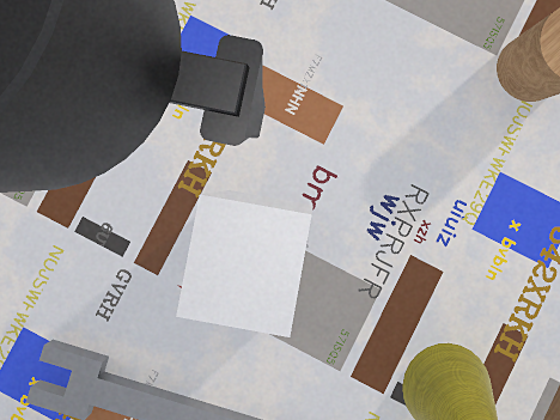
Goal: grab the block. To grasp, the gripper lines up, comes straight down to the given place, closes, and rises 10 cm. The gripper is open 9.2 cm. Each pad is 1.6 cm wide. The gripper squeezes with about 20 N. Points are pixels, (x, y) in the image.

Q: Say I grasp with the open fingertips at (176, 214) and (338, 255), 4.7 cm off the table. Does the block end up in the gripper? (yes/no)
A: yes
